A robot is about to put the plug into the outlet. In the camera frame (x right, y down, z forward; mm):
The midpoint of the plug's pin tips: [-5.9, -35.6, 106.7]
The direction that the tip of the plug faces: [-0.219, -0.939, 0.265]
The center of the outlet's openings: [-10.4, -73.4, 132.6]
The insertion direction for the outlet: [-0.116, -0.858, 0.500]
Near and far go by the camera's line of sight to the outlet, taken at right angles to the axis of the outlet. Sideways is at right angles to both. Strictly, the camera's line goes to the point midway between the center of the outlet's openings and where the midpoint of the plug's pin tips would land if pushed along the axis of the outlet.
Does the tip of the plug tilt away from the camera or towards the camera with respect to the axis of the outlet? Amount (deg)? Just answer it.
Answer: 15° towards
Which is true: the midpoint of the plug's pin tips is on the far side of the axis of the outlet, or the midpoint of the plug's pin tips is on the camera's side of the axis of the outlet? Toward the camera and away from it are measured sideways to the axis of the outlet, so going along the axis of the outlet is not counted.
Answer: Camera's side
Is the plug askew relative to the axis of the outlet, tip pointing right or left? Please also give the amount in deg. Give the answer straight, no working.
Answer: 5° left
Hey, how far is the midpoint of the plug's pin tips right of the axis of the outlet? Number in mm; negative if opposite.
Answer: -1
